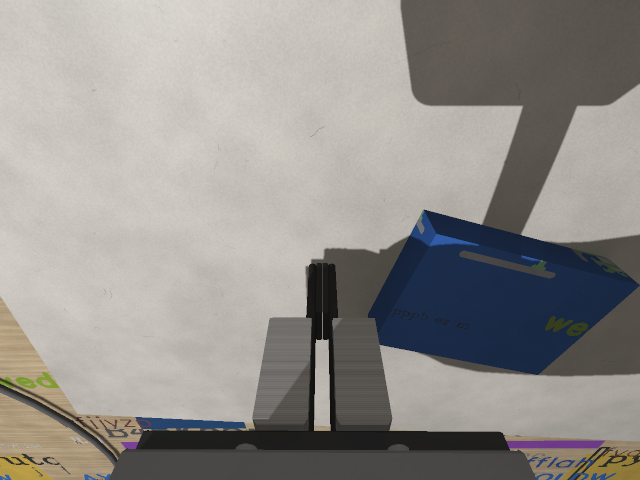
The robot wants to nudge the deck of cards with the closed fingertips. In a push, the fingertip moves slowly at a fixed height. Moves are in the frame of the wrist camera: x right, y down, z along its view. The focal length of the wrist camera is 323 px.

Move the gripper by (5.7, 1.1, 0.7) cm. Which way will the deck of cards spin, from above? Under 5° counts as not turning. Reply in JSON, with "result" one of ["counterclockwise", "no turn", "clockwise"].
{"result": "no turn"}

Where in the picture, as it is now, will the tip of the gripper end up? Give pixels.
(449, 299)

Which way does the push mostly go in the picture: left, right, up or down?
right

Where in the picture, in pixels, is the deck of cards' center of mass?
(487, 301)

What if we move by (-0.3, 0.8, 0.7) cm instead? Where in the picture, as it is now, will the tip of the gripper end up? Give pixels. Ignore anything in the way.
(316, 292)

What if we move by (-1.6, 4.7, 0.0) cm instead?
(285, 385)

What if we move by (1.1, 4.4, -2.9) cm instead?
(354, 418)
